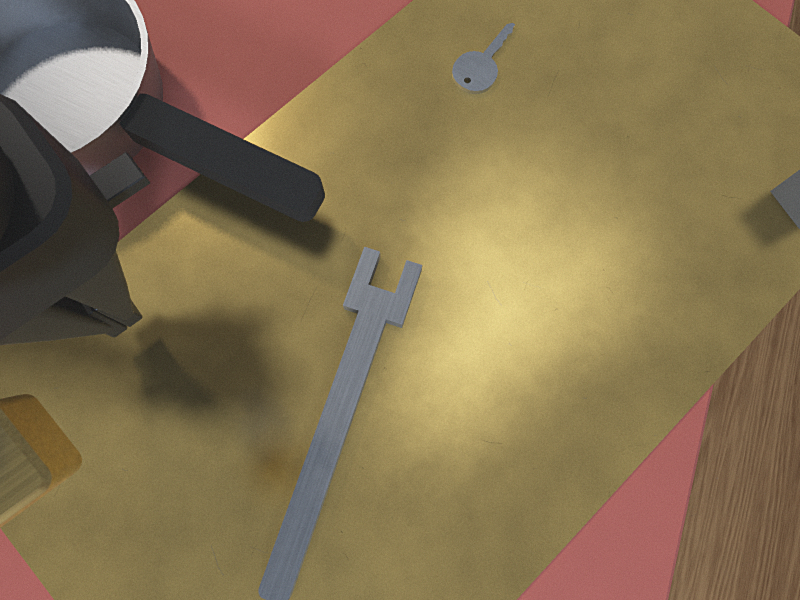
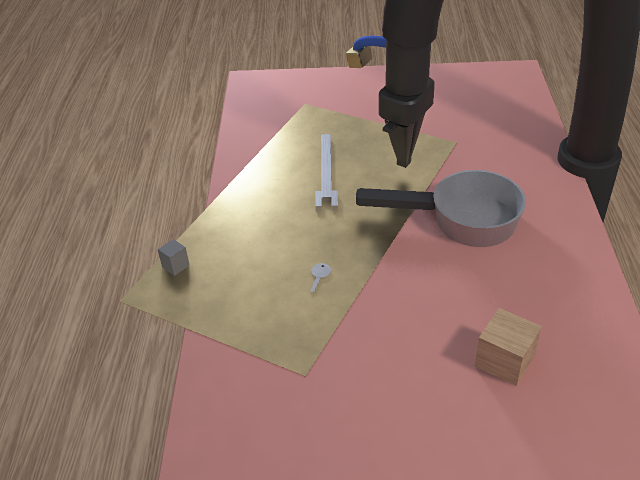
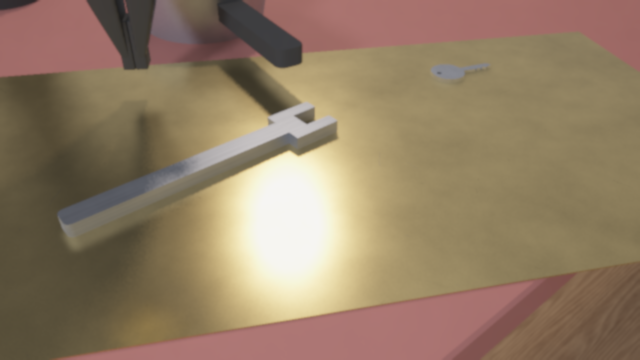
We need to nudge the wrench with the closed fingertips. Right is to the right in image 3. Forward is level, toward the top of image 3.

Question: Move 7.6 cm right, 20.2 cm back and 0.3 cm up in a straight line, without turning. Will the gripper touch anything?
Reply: No
